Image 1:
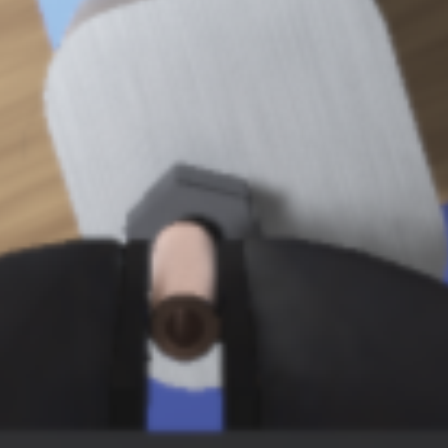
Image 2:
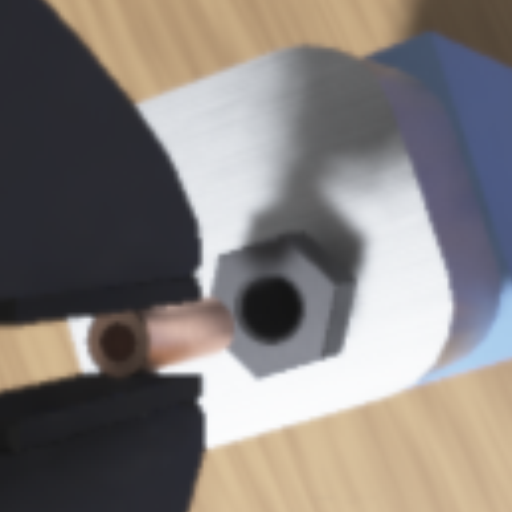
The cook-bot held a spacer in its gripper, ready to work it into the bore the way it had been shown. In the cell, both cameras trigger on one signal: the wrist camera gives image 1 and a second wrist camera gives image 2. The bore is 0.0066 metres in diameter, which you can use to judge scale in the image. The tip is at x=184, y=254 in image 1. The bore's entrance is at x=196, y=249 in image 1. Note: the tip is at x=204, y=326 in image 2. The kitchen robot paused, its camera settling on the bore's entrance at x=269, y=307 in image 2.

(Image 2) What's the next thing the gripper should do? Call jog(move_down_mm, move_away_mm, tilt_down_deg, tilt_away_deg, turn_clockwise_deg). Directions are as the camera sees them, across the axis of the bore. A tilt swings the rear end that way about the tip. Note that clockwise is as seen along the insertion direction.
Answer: jog(-0.5, -3.2, 1, 0, 0)
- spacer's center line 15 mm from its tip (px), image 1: x=184, y=308
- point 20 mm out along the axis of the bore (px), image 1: x=195, y=319
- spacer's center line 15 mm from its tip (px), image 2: x=140, y=338
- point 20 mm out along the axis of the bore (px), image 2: x=196, y=322
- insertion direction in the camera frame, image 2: [0.37, 0.01, 0.93]
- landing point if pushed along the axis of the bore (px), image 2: x=242, y=318
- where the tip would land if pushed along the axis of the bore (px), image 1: x=185, y=221
